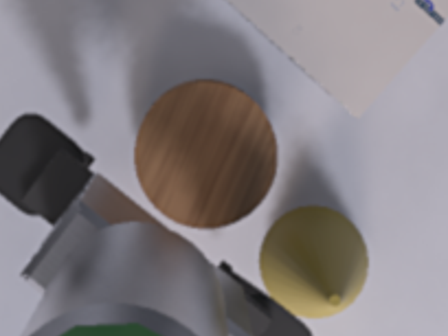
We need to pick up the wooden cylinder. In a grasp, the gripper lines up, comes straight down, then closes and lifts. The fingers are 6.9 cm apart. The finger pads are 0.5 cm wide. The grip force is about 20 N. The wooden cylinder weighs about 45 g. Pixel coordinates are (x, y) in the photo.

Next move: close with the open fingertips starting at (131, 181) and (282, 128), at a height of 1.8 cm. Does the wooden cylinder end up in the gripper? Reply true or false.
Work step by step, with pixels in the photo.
Way in: clear.
The fingers overlap it by 0.8 cm from their tips.
Width at the pads: 6.0 cm
Once gripped, the pads press on it head-on.
Weight: about 45 g
Center of mass: (205, 150), 0.2 cm horizontally from the middle of where it's gripped
The pads can hold that.
Answer: true
